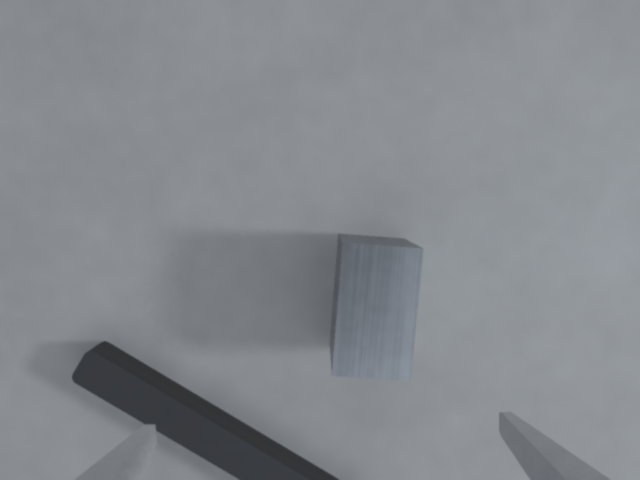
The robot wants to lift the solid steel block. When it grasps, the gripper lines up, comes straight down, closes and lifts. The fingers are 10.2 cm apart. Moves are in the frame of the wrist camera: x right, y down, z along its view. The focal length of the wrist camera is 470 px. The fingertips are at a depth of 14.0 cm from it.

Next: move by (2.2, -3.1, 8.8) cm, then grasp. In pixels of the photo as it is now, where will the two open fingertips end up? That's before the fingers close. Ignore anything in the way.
(264, 295) and (475, 288)

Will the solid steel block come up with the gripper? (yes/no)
yes
